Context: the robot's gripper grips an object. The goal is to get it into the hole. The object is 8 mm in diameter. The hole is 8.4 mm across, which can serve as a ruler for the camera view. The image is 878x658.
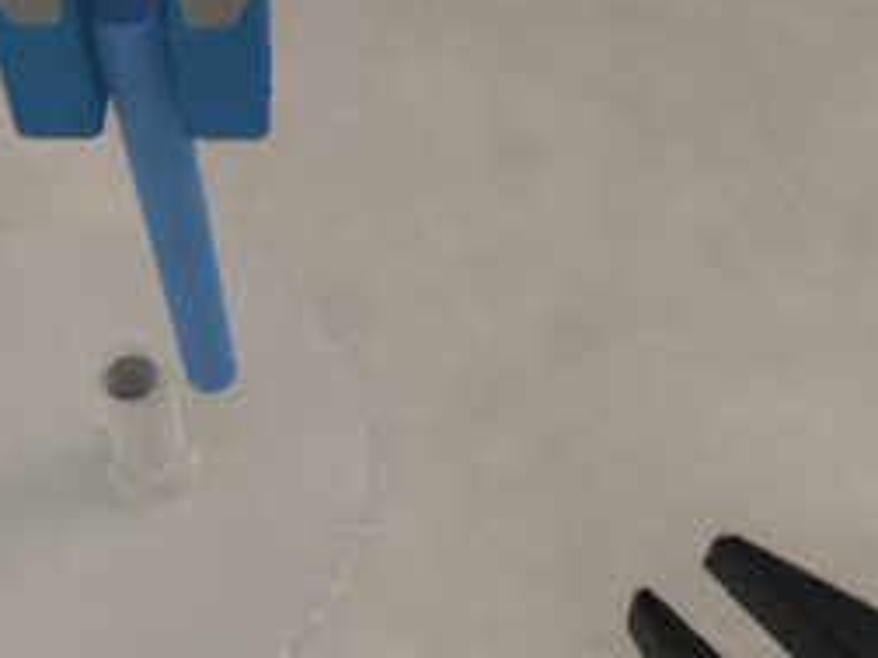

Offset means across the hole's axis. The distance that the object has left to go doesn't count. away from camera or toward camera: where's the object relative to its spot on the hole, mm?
toward camera, 4.1 mm
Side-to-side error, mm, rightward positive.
12.3 mm
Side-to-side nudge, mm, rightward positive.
-12.3 mm
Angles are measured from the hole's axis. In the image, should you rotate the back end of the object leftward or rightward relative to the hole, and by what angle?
Rightward, 2°
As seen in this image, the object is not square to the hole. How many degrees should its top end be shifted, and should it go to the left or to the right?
2 degrees, to the right
